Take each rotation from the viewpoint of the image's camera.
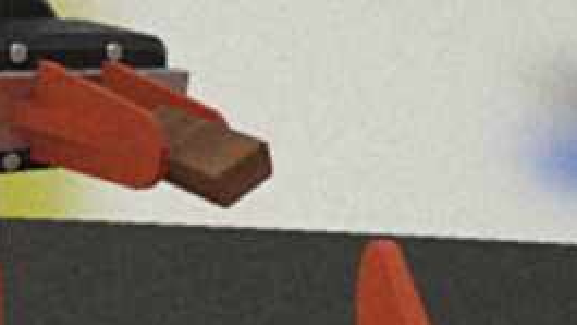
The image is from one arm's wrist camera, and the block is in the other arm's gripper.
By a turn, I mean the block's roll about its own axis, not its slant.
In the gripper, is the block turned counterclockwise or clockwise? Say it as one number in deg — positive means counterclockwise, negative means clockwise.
27
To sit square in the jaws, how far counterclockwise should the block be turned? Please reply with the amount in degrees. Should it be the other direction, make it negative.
-27
